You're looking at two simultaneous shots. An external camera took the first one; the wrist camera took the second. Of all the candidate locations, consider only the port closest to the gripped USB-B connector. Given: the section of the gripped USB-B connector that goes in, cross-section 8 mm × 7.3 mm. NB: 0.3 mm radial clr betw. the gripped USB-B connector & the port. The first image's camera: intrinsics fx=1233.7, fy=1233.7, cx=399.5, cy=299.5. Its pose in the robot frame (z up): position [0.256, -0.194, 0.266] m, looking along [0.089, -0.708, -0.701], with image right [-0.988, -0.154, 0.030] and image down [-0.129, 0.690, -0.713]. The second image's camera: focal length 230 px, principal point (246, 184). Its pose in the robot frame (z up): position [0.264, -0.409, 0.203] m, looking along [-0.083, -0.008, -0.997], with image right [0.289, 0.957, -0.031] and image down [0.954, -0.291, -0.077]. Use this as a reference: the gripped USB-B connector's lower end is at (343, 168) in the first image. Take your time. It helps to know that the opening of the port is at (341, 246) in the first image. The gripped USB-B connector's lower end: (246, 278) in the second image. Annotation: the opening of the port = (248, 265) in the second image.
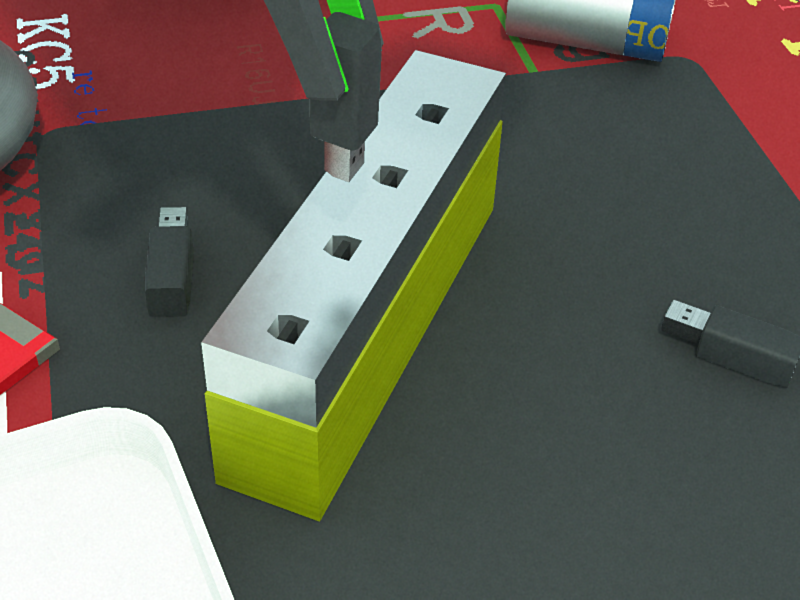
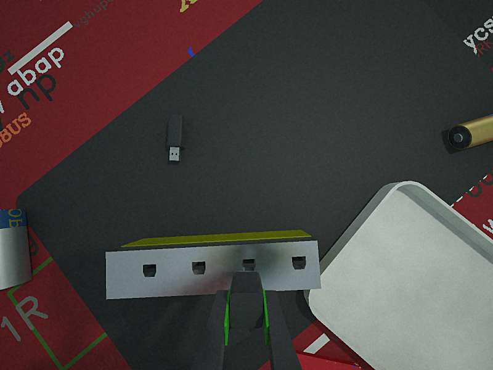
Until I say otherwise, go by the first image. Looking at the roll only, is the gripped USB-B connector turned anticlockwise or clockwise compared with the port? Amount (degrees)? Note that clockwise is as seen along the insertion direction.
3° clockwise

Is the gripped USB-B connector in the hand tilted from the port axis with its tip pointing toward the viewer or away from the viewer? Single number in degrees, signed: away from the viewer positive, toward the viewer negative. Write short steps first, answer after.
If it were straight, the gripped USB-B connector would be seen about 52° from end-on
It's seen about 49° from end-on
Its back end leans 52 - 49 = 3° toward the viewer, so its tip points away from the viewer
Final answer: 3
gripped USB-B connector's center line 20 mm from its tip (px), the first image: (344, 102)
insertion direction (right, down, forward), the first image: [-0.03, 0.71, 0.70]
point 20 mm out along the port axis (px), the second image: (247, 275)
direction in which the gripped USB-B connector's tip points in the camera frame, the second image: [0.00, 0.12, 0.99]
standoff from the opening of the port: 24.8 mm
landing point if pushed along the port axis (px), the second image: (247, 265)
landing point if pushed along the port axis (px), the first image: (343, 245)

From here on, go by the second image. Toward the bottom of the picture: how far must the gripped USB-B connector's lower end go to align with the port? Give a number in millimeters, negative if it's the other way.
0.2

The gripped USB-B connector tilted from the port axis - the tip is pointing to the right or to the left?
left

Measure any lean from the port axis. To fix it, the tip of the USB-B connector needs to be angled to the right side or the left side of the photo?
It needs to be angled to the right side.
